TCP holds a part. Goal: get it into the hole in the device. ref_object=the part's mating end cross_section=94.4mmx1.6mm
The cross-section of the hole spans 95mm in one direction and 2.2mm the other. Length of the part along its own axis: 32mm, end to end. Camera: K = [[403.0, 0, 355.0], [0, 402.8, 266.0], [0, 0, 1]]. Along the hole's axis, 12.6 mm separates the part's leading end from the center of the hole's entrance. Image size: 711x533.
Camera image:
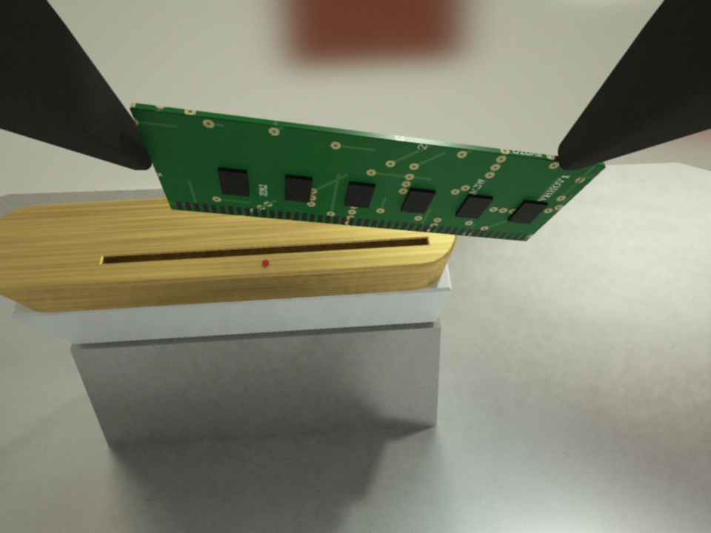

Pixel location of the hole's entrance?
[266, 250]
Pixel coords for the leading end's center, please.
[360, 224]
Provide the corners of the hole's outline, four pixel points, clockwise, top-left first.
[109, 256], [421, 237], [422, 244], [107, 262]
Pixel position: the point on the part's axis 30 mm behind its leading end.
[387, 143]
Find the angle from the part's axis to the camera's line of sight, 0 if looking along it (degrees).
34°
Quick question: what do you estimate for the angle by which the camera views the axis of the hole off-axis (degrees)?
31°
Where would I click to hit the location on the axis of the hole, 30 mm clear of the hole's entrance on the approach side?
[238, 187]
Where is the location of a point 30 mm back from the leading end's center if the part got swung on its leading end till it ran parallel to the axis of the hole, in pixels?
[360, 144]
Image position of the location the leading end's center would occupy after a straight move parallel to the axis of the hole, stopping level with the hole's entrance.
[360, 247]
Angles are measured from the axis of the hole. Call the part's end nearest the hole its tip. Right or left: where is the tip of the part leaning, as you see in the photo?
left
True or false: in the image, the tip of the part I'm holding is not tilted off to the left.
False
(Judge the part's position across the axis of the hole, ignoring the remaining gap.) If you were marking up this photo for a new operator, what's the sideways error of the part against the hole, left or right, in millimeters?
Right, 26.9 mm
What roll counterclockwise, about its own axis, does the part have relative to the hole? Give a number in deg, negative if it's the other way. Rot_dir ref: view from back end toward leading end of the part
-4
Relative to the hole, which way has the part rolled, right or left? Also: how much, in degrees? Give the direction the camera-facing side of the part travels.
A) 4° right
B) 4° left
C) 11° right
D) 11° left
B
